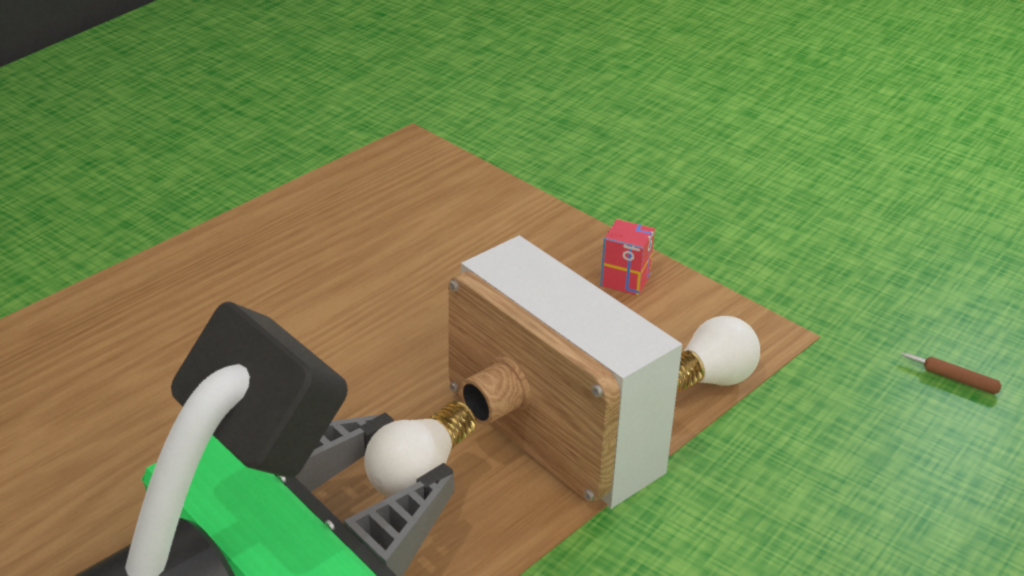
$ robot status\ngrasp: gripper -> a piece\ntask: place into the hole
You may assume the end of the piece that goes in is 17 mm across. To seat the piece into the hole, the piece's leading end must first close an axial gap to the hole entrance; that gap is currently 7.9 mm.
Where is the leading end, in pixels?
[462, 416]
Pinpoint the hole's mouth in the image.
[476, 402]
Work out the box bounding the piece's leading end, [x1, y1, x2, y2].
[449, 401, 475, 431]
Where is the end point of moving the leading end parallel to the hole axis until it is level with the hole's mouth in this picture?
[476, 408]
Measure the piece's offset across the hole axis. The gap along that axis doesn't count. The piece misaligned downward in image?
Yes
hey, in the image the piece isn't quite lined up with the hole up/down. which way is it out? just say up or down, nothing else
down
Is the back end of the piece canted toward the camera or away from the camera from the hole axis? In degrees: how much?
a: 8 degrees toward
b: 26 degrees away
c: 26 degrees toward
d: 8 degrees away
a
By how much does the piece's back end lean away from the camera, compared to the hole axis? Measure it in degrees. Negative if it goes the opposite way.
-8
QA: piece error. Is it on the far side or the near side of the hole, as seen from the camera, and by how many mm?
Far side, 3 mm
